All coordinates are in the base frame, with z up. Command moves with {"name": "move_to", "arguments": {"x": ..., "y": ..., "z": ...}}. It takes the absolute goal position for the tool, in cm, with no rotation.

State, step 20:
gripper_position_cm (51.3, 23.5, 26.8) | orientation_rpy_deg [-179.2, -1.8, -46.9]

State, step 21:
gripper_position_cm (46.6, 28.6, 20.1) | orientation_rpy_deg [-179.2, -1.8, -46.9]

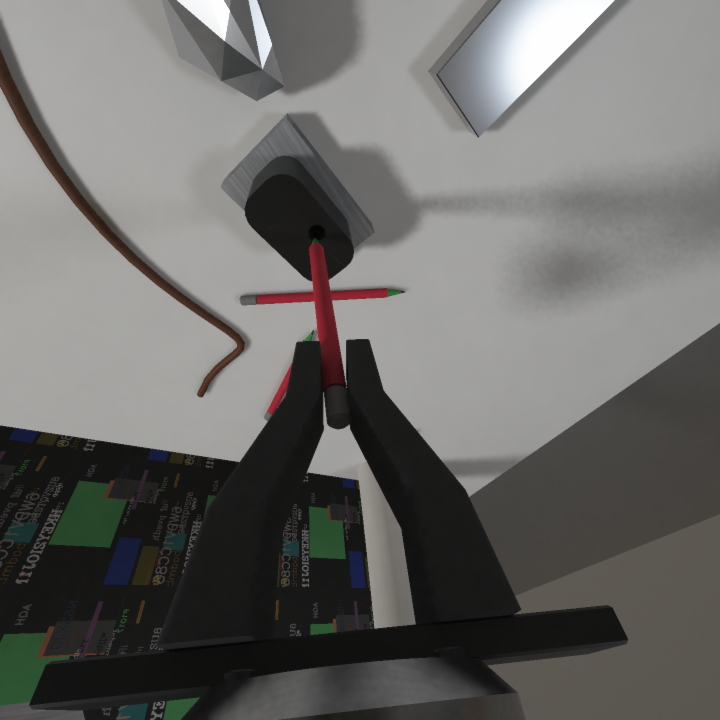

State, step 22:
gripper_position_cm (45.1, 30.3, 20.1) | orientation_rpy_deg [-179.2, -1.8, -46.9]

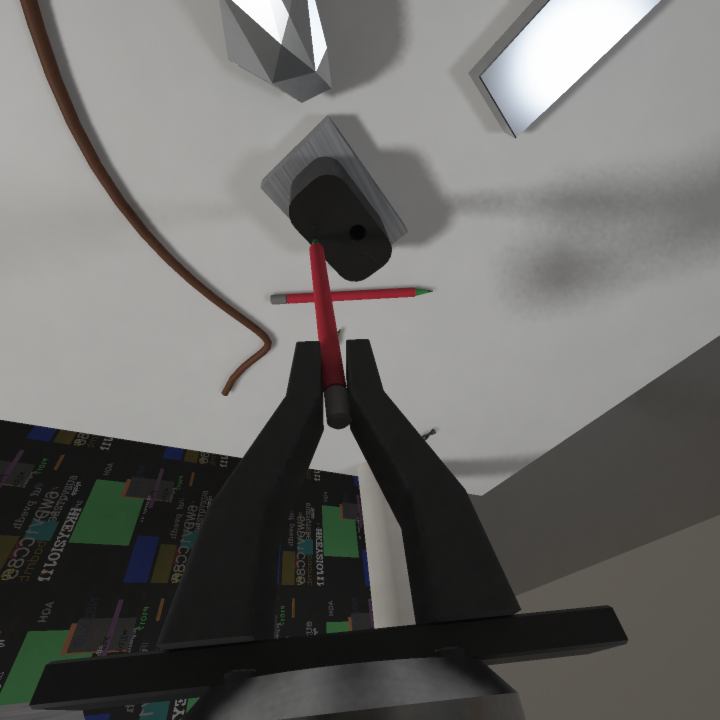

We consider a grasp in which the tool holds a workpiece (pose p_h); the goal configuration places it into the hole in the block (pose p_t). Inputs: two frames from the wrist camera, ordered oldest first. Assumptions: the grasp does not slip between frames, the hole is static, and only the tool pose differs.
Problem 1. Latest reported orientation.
[-179.2, -1.8, -46.9]
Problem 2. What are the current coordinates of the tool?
(45.1, 30.3, 20.1)
